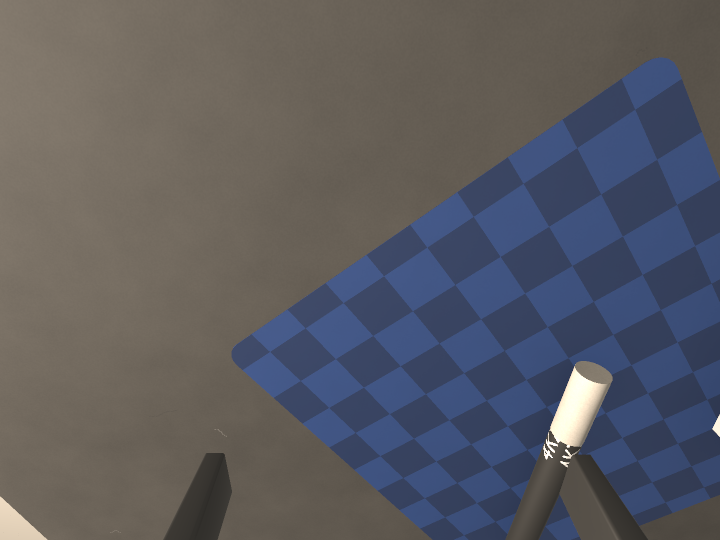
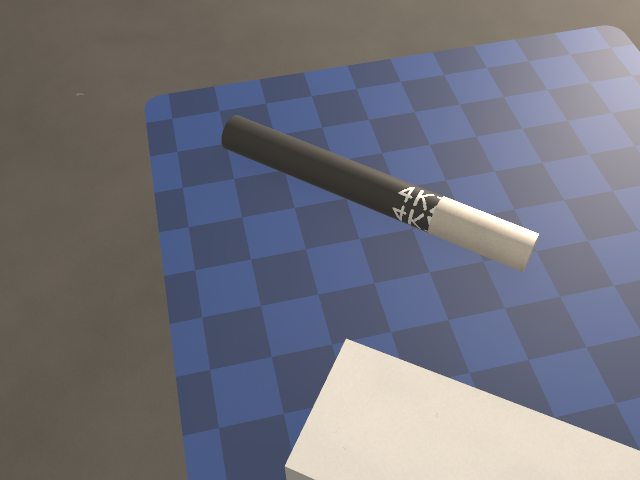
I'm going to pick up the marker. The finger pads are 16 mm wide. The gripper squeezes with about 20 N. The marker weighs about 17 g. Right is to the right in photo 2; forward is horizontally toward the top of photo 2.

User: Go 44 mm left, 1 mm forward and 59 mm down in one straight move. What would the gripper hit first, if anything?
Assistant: Nothing
